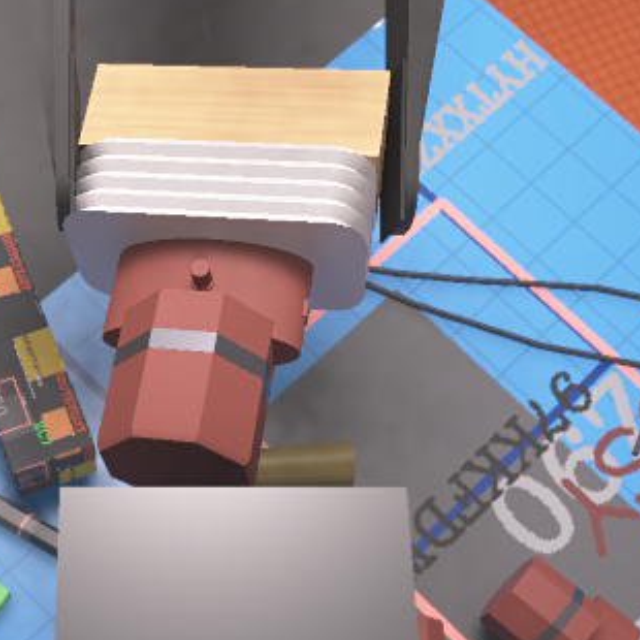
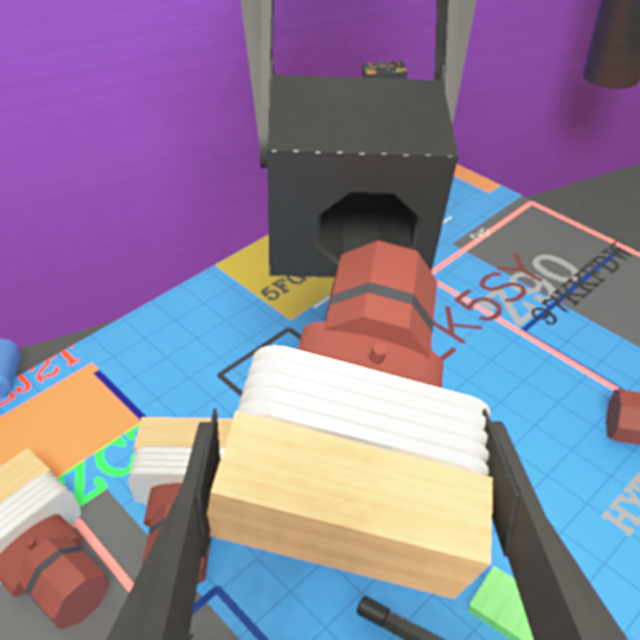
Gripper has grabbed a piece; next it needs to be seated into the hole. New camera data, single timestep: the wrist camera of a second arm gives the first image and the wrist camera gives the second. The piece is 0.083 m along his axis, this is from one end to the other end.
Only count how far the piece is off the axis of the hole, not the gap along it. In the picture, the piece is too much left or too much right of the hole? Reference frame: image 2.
Too much right
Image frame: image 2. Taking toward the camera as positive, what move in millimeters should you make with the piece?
4 mm
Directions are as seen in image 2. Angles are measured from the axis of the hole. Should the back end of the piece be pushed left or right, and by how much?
Right, 10°
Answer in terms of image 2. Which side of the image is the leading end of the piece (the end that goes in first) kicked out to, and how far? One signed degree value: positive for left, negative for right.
-10°
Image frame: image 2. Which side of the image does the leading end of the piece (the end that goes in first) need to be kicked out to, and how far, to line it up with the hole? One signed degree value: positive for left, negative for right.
10°
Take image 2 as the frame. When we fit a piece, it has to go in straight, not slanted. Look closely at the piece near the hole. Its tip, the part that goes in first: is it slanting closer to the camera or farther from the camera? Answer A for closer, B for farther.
B
